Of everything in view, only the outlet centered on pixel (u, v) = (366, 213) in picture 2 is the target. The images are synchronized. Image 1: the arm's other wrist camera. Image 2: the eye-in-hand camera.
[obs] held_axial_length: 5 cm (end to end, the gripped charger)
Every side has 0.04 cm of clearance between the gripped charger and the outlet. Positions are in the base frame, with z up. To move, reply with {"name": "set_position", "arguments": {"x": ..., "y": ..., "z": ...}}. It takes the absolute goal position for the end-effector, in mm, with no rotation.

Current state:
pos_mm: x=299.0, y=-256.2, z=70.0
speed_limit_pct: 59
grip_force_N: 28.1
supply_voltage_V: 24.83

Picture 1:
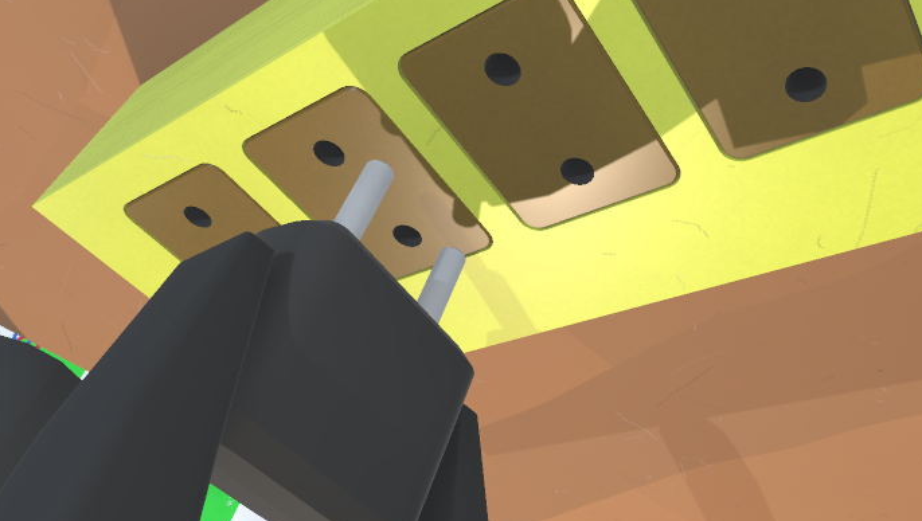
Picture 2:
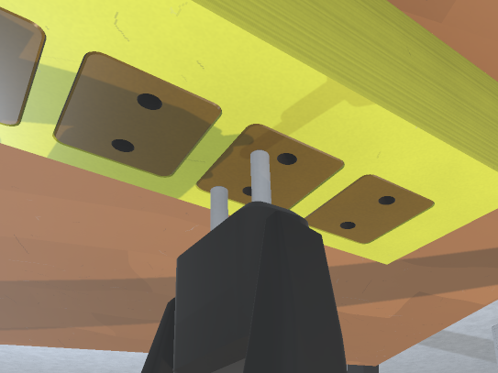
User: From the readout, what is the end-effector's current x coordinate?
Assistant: 299.0
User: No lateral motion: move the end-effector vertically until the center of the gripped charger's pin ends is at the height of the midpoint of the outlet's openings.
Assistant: {"name": "set_position", "arguments": {"x": 299.0, "y": -256.2, "z": 65.1}}
